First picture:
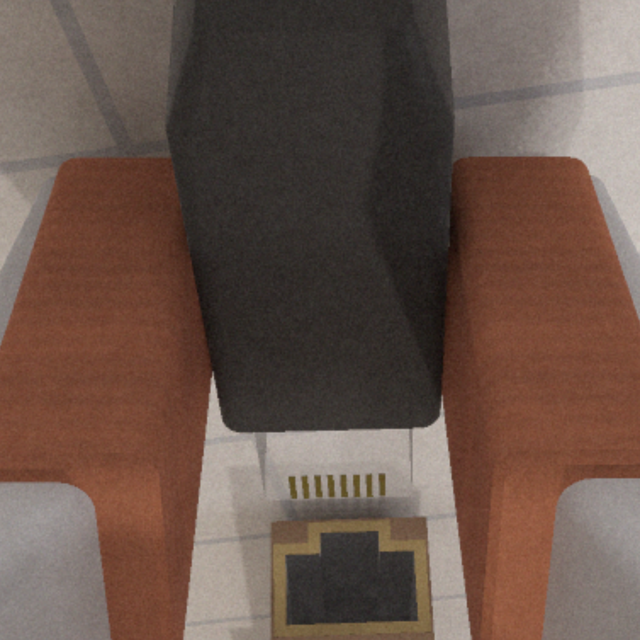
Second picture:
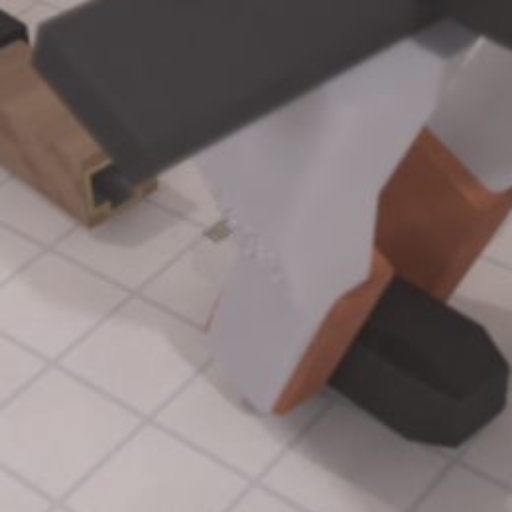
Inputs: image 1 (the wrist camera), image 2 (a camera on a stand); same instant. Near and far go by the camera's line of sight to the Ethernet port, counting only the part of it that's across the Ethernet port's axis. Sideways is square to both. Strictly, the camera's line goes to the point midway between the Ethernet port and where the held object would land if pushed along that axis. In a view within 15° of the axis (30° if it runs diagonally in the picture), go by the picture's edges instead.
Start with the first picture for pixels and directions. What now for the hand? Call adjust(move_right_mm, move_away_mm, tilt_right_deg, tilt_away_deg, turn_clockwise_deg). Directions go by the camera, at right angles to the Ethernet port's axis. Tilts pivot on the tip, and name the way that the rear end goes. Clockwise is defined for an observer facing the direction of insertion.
adjust(0.8, 0.0, 1, 0, -1)
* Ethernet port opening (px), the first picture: (351,587)
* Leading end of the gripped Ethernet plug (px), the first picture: (338,463)
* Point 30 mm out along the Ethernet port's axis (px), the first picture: (347,419)
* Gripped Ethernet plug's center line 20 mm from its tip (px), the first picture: (328,318)
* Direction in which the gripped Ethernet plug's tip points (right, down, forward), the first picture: [0.02, 0.53, 0.85]
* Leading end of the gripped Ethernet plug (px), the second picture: (218,236)
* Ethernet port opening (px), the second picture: (120,175)
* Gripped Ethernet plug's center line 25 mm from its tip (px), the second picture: (337,313)
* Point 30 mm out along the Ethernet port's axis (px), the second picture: (244,259)
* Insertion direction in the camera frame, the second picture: [-0.61, -0.43, 0.67]
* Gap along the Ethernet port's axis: 23.2 mm
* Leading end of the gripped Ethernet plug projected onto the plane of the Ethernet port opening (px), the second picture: (124,173)
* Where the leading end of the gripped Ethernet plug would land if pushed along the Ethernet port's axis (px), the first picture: (342,587)
